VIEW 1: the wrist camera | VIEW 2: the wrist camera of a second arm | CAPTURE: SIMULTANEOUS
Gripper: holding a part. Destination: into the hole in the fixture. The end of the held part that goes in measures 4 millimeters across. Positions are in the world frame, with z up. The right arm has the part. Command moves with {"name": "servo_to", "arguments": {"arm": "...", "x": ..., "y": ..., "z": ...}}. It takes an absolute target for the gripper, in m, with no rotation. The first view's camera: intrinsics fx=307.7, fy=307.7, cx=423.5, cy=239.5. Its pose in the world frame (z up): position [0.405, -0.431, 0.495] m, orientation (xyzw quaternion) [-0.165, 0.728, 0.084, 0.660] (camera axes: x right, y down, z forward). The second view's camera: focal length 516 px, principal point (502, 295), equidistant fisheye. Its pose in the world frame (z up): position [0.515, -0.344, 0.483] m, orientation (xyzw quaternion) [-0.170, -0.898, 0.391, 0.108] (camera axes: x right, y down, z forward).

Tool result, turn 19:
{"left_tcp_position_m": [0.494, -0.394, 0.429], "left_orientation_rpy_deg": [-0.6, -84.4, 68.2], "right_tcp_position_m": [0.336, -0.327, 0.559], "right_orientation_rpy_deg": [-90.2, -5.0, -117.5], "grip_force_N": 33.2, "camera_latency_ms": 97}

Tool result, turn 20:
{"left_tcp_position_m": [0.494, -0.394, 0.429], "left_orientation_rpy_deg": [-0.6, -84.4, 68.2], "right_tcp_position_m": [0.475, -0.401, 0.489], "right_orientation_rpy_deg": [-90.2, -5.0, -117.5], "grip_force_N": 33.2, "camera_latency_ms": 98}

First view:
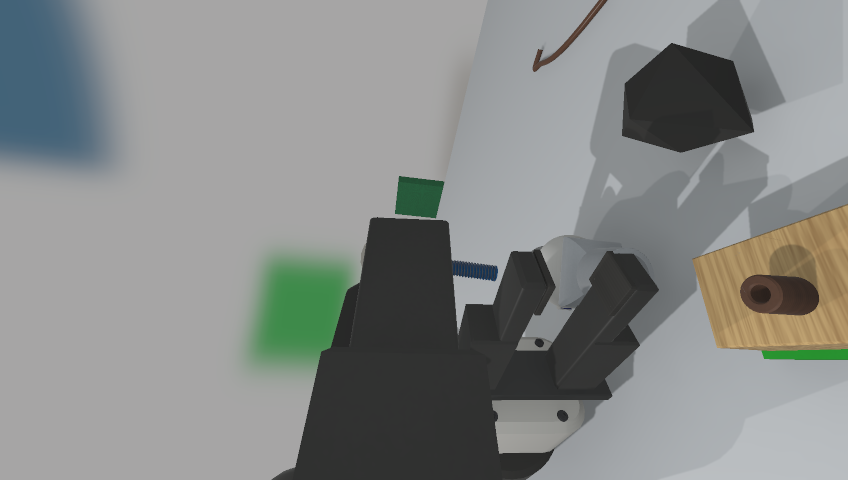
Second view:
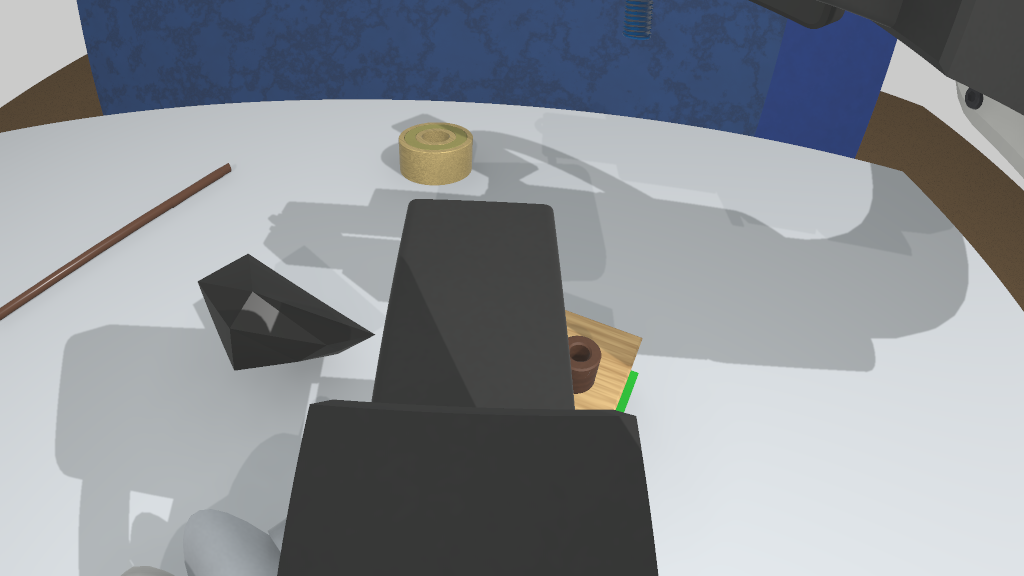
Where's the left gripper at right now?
[0.494, -0.394, 0.429]
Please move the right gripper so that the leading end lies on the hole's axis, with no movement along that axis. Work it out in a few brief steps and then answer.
Now at [0.475, -0.401, 0.489]
Move by [0.001, 0.001, 0.000]
x: 0.475 + 0.001 = 0.476
y: -0.401 + 0.001 = -0.400
z: 0.489 + 0.000 = 0.489
Answer: {"name": "servo_to", "arguments": {"arm": "right", "x": 0.476, "y": -0.400, "z": 0.489}}
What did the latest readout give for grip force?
33.2 N
